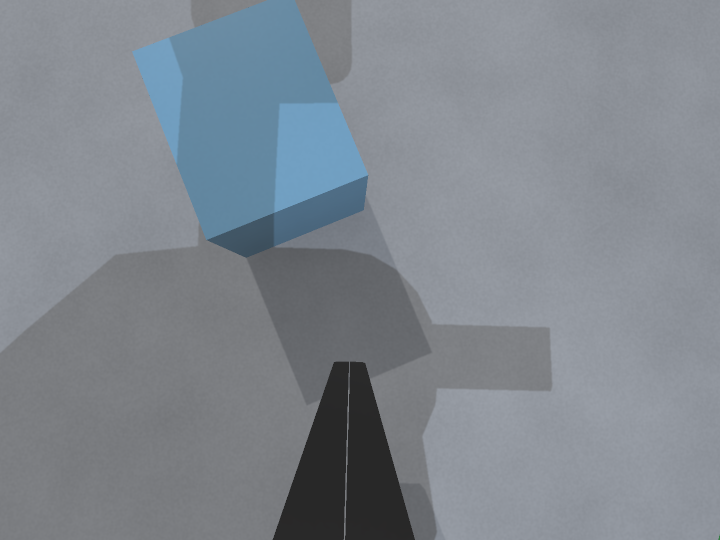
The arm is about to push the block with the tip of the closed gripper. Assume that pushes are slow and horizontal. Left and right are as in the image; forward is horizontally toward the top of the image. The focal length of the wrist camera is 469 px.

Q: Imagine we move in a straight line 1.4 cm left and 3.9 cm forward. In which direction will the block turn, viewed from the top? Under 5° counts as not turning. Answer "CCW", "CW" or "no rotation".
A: no rotation

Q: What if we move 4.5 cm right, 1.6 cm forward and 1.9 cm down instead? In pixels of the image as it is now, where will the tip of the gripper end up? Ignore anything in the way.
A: (551, 284)

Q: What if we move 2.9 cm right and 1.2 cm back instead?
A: (511, 436)

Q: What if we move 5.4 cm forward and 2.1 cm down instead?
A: (350, 123)
